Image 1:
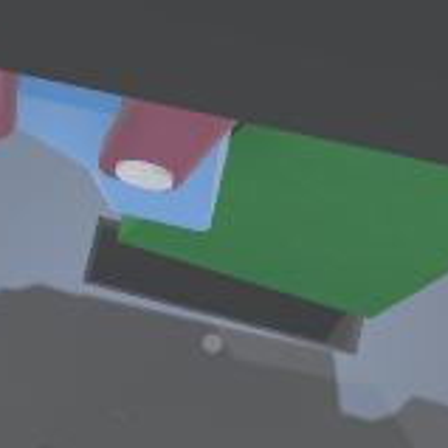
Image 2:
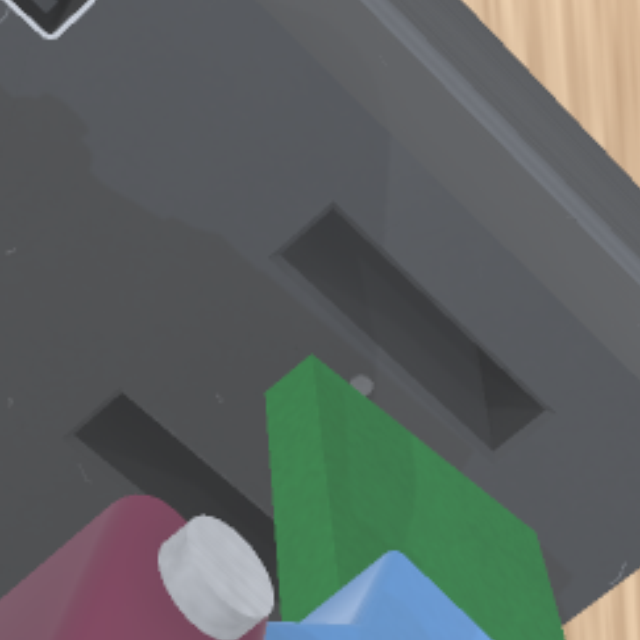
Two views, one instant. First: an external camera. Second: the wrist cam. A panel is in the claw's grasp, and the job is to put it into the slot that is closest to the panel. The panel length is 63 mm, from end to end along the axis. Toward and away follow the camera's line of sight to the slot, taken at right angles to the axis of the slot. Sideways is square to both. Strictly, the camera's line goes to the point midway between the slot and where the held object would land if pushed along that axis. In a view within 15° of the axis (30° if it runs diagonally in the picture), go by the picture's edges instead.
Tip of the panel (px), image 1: [247, 257]
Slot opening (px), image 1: [225, 284]
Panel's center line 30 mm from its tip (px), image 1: [348, 182]
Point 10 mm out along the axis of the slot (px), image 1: [240, 258]
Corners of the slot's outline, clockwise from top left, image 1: [103, 223], [362, 291], [350, 347], [90, 278]
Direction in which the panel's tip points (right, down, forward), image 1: [-0.05, 0.30, 0.95]
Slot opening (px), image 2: [416, 338]
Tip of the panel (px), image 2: [405, 463]
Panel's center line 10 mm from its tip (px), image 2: [422, 554]
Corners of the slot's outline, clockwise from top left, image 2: [279, 258], [332, 211], [546, 414], [493, 455]
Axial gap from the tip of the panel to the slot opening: 17.3 mm
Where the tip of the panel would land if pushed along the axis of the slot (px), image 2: [398, 352]
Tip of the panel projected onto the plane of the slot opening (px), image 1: [221, 303]

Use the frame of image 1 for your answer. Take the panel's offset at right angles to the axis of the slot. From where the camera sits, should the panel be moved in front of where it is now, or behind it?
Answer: behind

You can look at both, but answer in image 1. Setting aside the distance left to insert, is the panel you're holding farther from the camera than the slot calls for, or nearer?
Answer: Nearer

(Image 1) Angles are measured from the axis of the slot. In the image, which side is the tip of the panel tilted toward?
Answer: Left

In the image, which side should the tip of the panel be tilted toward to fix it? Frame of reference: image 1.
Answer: Right

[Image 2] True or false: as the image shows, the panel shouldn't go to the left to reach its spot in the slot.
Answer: True
